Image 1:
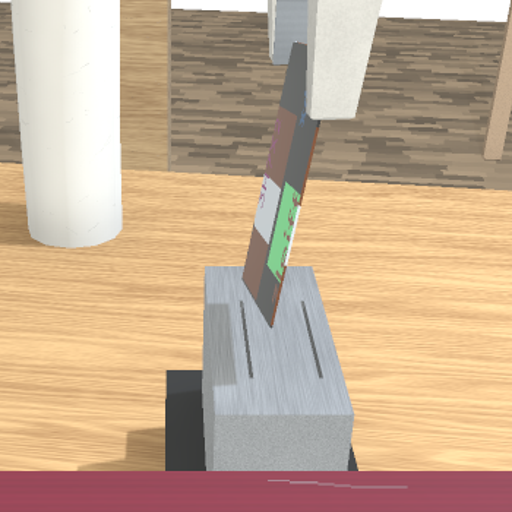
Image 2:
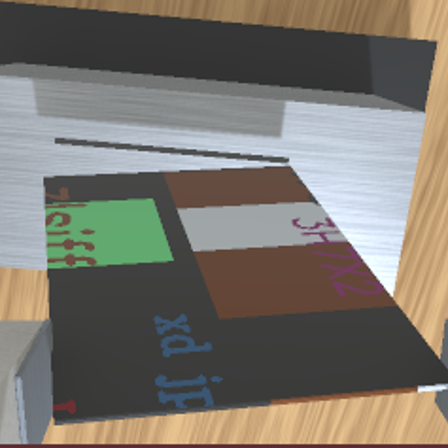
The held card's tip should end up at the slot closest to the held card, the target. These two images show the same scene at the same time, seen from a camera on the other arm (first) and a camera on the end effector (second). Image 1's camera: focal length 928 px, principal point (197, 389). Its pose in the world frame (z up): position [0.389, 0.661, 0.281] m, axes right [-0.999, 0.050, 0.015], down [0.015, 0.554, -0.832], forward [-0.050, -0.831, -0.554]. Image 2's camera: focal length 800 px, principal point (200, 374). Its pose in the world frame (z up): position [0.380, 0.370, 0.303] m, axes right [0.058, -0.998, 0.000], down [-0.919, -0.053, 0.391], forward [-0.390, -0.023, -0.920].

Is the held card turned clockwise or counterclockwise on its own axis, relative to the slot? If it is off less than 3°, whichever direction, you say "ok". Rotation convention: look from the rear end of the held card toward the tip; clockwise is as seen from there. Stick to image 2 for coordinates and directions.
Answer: counterclockwise

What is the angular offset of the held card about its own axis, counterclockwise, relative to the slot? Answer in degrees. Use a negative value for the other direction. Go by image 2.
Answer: +5
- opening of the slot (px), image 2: (172, 150)
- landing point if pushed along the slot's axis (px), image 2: (171, 163)
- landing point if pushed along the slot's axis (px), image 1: (253, 336)
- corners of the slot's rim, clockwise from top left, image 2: (59, 137), (285, 157), (284, 163), (58, 143)
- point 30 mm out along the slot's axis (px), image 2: (167, 170)
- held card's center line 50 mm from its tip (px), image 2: (212, 277)
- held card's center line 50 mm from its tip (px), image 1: (287, 159)

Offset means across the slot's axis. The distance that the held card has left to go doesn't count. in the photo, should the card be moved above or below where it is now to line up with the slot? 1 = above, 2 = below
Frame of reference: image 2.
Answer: 1
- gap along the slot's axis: 13.9 mm
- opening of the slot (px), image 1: (245, 336)
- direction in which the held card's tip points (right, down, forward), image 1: [-0.19, 0.91, 0.37]

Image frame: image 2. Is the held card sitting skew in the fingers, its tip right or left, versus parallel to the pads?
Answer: left

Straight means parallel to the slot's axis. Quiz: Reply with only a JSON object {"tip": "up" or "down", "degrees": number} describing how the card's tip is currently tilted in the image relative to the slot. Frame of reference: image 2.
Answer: {"tip": "up", "degrees": 11}
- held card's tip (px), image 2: (169, 172)
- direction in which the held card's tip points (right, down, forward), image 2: [-0.17, -0.56, 0.81]

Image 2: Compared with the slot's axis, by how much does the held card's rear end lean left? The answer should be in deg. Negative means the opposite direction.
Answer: -10

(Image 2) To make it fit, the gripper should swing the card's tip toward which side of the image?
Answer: Right
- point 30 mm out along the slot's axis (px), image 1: (249, 260)
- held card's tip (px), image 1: (255, 302)

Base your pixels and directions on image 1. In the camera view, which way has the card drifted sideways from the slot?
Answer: To the right

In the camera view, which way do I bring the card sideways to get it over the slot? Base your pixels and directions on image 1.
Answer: To the left
